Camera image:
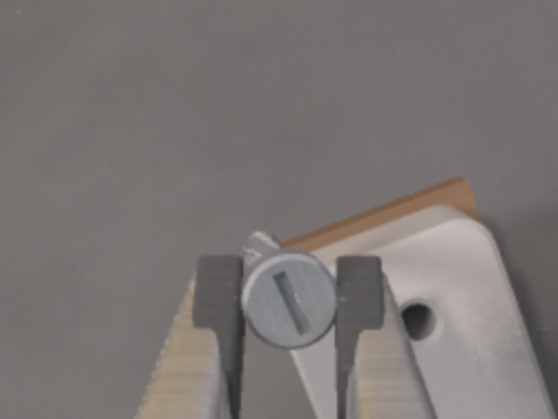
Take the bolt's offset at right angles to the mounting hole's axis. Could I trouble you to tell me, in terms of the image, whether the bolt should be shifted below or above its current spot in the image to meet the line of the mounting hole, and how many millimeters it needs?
Below, 14.1 mm
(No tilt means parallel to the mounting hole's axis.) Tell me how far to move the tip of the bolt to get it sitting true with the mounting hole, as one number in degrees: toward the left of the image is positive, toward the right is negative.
-8°
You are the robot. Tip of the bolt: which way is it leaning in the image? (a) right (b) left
b
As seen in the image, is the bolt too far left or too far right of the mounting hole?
Too far left
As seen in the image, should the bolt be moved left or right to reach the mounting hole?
Right
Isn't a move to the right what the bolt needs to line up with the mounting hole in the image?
Yes
